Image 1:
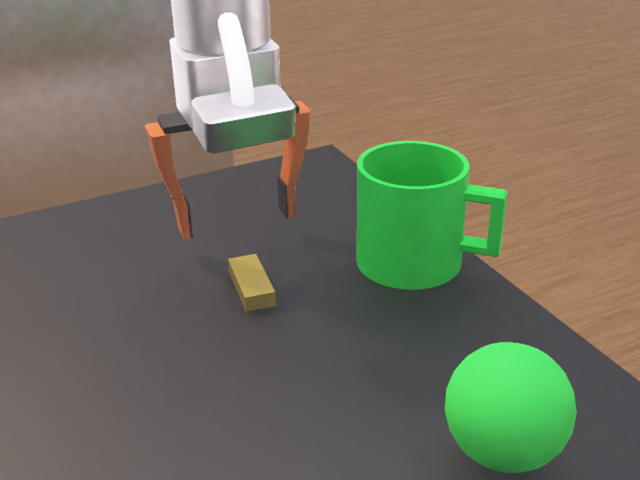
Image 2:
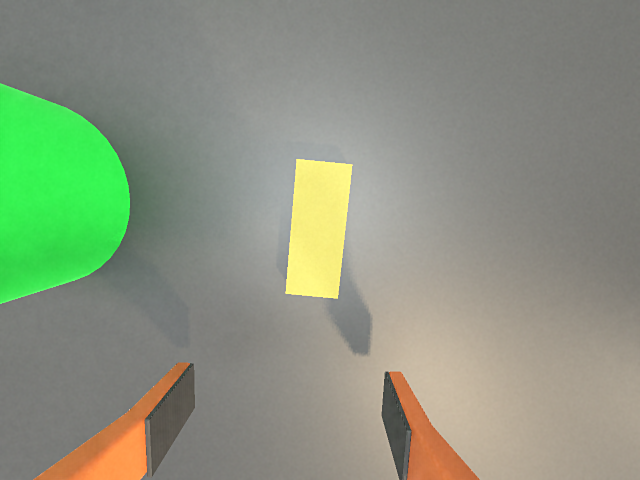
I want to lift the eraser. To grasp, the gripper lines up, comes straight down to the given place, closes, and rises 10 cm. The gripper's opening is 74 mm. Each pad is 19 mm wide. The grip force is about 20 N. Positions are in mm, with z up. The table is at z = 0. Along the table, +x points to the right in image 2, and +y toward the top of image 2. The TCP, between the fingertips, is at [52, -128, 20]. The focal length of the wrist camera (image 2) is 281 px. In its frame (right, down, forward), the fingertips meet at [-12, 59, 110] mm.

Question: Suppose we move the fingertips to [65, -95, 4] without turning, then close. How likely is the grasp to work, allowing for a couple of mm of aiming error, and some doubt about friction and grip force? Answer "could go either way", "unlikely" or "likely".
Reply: likely

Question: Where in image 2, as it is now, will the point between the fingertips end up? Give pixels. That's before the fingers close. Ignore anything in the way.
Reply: [323, 293]

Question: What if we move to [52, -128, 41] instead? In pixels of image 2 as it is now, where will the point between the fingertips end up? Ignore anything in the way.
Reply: [281, 432]
